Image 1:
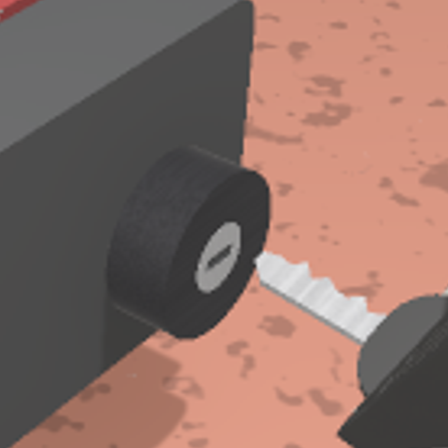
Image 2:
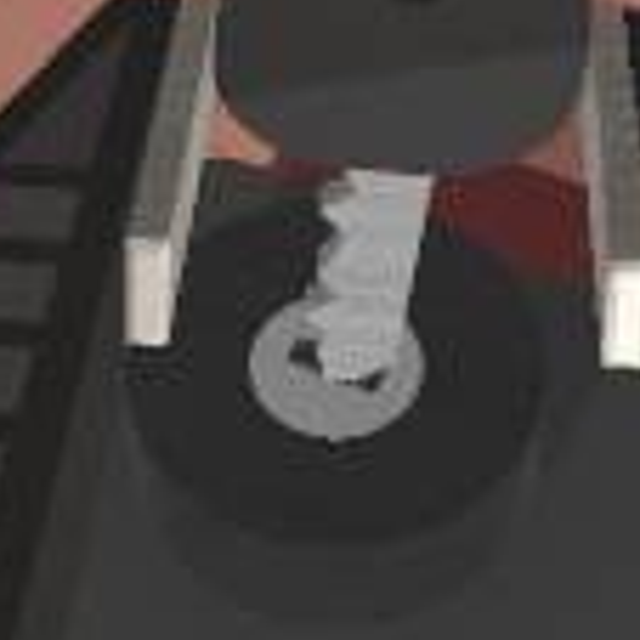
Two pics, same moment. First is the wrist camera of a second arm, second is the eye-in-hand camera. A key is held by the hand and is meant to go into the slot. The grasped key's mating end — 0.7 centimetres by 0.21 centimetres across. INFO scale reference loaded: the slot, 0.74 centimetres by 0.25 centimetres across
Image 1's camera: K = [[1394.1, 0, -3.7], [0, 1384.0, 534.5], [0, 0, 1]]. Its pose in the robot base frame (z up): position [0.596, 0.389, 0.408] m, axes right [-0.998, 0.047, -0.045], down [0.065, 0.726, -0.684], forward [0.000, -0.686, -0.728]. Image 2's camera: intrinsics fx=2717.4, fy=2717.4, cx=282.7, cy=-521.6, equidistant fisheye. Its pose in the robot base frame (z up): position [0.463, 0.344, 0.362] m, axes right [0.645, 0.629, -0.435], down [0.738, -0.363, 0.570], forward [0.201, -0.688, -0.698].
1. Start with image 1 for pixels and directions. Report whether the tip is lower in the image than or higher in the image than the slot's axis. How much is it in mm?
higher, 2.5 mm
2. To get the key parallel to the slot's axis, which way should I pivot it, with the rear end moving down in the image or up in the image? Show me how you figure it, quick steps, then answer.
Tip at (259, 259)
20 mm back along its center line: (355, 316)
If it were straight, that would be at (362, 304)
The difference has a component of 13.5 px down in the image
At about 6.35 px/mm, that's 13.5 / 6.35 = 2.1 mm
Its rear end leans asin(2.1 / 20) = 6° that way, so its tip points up in the image
=> up
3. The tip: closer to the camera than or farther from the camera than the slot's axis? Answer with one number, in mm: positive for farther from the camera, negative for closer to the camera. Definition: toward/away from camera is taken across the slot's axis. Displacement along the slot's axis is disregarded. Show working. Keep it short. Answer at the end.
Image 1: tip at (259, 259), slot at (219, 257)
Image 2: tip at (341, 368), slot at (336, 365)
Let g be the gap along the axis, d the offset away from image 1's camera, and s the offset downward in image 1
s ≈ -2.5 mm
In image 1 it looks 6.3 mm out along the axis: 0.9 g + 0.44 d = 6.3
In image 2 it looks -0.2 mm out along the axis: 0.54 g + 0.76 d + 0.36 s = -0.2
Solving: g = 10.0 mm, d = -6.2 mm
=> -6.2
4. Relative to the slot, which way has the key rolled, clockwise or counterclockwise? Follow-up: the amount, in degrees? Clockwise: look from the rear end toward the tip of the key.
counterclockwise, 22 deg
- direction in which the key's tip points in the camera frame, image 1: [-0.69, -0.56, 0.46]
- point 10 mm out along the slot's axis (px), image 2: (336, 291)
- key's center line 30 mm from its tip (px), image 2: (390, 99)
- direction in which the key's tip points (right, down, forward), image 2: [-0.09, 0.80, 0.60]
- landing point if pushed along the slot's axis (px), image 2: (341, 440)
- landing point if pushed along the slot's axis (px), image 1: (210, 237)
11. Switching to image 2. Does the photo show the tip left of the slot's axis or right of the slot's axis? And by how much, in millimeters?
right, 0.4 mm
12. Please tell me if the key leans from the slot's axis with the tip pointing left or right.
left
